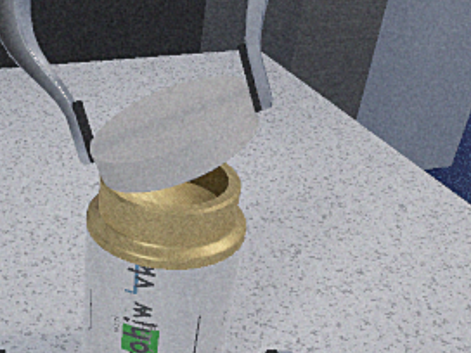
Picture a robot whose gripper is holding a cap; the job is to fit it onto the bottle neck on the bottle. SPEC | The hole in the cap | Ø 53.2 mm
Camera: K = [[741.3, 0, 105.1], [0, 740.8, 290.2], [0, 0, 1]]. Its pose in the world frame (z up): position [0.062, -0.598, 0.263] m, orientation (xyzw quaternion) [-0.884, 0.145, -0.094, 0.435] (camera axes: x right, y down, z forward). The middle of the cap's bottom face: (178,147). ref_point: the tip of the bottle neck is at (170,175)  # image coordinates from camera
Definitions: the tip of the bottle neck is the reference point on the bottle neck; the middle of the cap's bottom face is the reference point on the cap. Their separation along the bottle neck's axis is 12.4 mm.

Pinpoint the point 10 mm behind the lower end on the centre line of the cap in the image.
(168,121)
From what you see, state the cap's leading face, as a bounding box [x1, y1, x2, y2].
[103, 104, 258, 193]
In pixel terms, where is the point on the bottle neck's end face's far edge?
(174,145)
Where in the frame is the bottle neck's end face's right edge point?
(238,182)
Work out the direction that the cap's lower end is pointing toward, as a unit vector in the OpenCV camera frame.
[0.39, 0.77, 0.51]
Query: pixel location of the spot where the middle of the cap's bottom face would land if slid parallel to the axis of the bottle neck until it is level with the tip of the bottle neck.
(175,178)
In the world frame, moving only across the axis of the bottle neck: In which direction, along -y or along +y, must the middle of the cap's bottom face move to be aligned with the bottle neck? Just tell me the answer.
+y
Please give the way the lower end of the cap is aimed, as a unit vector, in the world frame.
[0.38, -0.20, -0.90]
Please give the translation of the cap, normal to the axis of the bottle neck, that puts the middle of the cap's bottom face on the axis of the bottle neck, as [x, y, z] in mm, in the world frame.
[-0.6, 2.5, 0.0]
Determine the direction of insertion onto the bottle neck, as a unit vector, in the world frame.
[0.00, 0.00, -1.00]
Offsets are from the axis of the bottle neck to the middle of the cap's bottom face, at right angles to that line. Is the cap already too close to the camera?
Yes
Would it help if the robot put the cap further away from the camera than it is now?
Yes
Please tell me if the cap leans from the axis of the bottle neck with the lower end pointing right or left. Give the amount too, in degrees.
26° right
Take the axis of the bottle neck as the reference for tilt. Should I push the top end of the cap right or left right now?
Right
